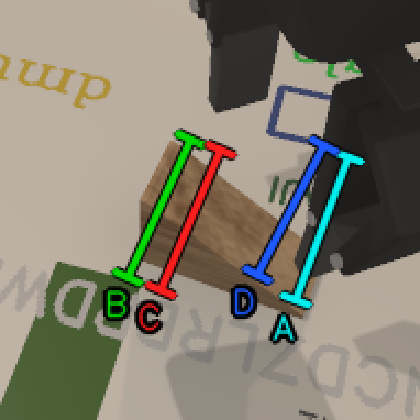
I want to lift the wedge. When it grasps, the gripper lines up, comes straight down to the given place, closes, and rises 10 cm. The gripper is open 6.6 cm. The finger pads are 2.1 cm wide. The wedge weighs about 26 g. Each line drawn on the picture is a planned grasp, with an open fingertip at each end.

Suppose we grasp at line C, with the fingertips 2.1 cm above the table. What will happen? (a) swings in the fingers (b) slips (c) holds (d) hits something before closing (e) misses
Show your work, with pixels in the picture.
Open fingertips: [160, 290] and [220, 149]
Way in: clear.
The fingers overlap it by 2.0 cm from their tips.
Width at the pads: 2.8 cm
Once gripped, the pads press on it head-on.
Weight: about 26 g
Center of mass: [211, 232], 0.9 cm horizontally from the middle of where it's gripped
The pads can hold that.
Answer: c
